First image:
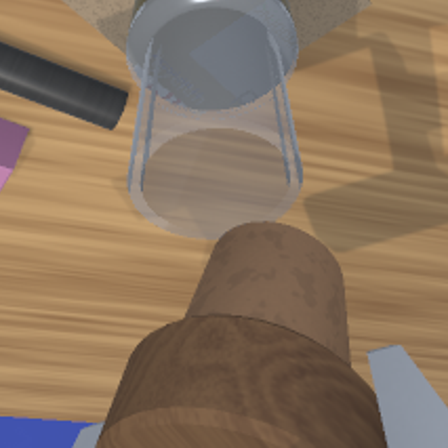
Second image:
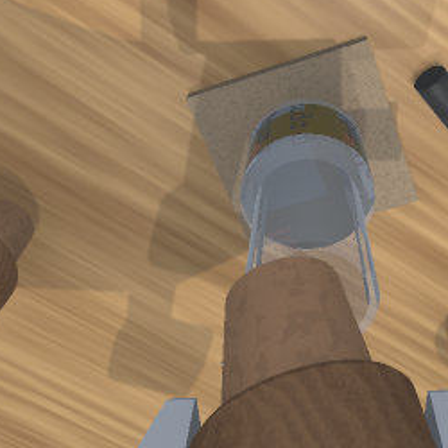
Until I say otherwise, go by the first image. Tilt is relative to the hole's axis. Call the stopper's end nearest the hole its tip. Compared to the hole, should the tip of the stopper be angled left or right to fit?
Left.

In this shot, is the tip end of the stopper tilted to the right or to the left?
It's tilted to the right.

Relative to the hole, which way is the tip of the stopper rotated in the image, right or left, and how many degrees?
Right, 15 degrees

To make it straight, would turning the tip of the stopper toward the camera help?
Yes

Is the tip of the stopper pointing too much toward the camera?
No

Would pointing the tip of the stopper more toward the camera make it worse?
No

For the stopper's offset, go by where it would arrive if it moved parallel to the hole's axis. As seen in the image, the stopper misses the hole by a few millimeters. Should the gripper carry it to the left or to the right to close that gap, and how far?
To the left, 9 mm

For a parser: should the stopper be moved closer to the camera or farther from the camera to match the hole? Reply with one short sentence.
It should be moved closer to the camera.

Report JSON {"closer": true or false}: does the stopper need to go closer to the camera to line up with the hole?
{"closer": true}
